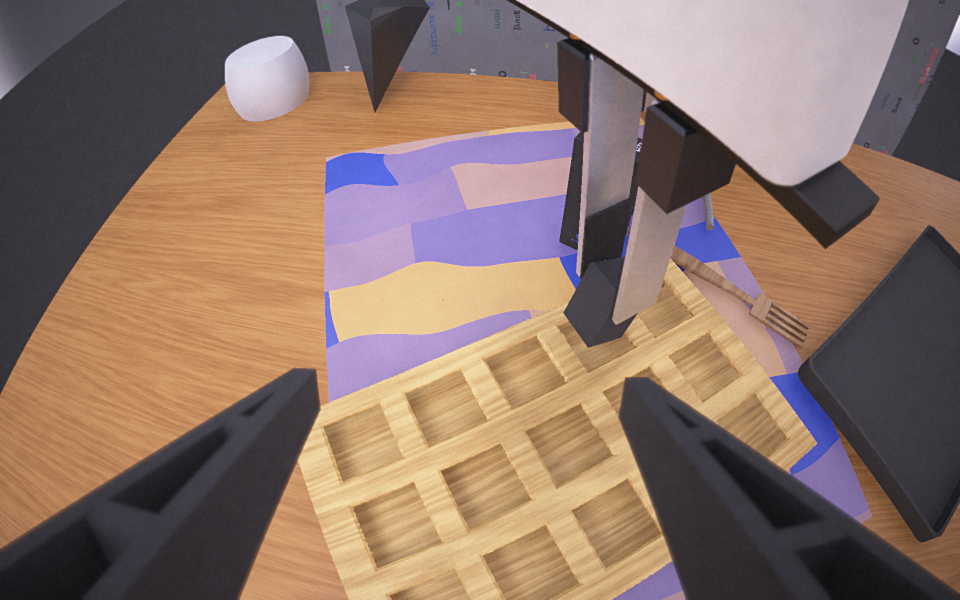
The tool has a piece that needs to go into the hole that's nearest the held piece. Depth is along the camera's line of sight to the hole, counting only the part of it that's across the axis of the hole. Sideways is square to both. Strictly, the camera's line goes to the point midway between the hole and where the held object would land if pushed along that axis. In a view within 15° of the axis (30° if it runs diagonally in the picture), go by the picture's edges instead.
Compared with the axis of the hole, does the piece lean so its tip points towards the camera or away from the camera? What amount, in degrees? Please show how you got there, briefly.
Tip at (591, 326)
20 mm back along its center line: (610, 295)
If it were straight, that would be at (600, 300)
The difference has a component of 9.2 px away from the camera
At about 1.89 px/mm, that's 9.2 / 1.89 = 4.9 mm
Its rear end leans asin(4.9 / 20) = 14° that way, so its tip points towards the camera
Answer: 14° towards

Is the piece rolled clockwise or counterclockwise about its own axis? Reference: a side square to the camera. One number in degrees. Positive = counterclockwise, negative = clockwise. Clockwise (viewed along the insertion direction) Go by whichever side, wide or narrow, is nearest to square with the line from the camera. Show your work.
Across its tip, its midline runs from (580, 311) to (603, 342)
Square to the camera, that would run from (574, 315) to (609, 337)
So it's rolled about 31° clockwise
Answer: -31

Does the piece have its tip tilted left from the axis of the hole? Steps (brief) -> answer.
Tip at (591, 326)
20 mm back along its center line: (610, 295)
If it were straight, that would be at (600, 300)
The difference has a component of 8.9 px right
At about 2.38 px/mm, that's 8.9 / 2.38 = 3.7 mm
Its rear end leans asin(3.7 / 20) = 11° that way, so its tip points left
Answer: yes

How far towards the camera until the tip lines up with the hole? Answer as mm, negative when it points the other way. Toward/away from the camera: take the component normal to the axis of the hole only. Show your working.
Tip at (591, 326), hole at (597, 335)
Gap along the axis ≈ 12.0 mm
Pushed straight in, it lands at (587, 340)
Its miss has a component of 8.5 px towards the camera
Scale that way ≈ 1.79 px/mm
Offset = 8.5 / 1.79 = 4.7 mm
Answer: -4.7
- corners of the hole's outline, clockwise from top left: (557, 324), (604, 303), (636, 345), (588, 369)
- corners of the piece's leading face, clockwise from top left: (564, 315), (595, 307), (618, 337), (587, 347)
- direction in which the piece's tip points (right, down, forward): [-0.24, 0.69, 0.68]
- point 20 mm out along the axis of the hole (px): (605, 310)
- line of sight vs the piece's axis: 50°
